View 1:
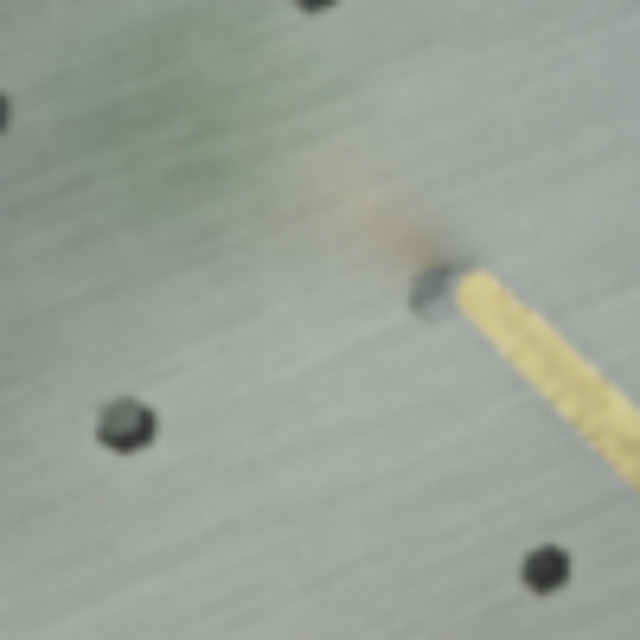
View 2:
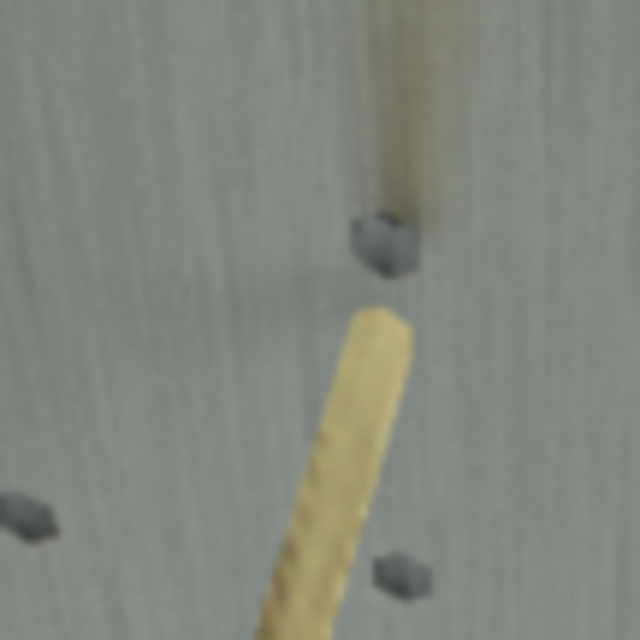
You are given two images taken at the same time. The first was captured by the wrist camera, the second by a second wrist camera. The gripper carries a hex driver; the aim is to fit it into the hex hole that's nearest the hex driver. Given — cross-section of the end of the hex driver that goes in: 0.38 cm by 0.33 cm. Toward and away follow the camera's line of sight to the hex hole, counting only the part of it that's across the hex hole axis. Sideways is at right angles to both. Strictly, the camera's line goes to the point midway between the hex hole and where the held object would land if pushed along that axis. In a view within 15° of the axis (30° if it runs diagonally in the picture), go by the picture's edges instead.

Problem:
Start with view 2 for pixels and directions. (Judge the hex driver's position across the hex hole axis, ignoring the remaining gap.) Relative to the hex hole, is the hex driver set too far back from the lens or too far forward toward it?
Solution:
Too far back from the lens, 2.0 mm.

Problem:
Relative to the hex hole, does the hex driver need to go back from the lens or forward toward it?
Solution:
Forward toward the lens, 2.0 mm.

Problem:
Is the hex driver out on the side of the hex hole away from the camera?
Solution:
Yes

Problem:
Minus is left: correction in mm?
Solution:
-0.7 mm

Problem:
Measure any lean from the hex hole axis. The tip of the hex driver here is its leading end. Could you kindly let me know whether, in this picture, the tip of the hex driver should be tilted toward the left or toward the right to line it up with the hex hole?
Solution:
The tip should be tilted toward the left.

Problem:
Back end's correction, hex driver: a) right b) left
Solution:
a

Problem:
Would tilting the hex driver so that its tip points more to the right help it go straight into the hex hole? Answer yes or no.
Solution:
no
